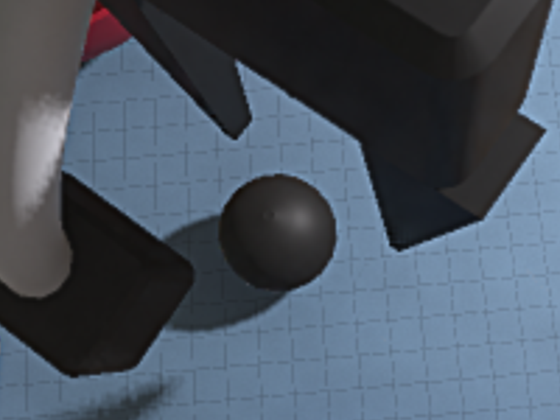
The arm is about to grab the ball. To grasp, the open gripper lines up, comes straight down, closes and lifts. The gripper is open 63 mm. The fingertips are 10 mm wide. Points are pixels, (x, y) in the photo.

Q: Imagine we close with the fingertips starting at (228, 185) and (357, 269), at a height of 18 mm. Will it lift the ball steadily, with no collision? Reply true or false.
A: true
